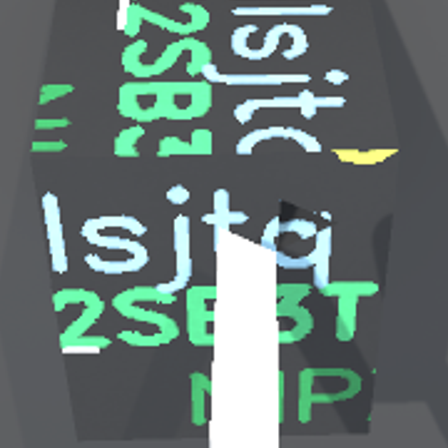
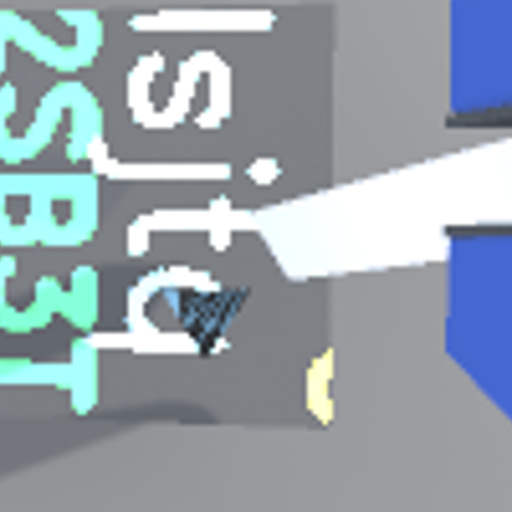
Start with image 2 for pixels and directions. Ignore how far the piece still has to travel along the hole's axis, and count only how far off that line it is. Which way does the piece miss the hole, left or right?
right
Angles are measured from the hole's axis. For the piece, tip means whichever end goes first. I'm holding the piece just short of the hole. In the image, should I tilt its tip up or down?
Up
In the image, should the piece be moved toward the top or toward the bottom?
Bottom
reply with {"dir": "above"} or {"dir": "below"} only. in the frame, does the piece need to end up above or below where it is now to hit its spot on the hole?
{"dir": "below"}
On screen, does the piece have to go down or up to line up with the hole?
Down
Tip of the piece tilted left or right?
Left
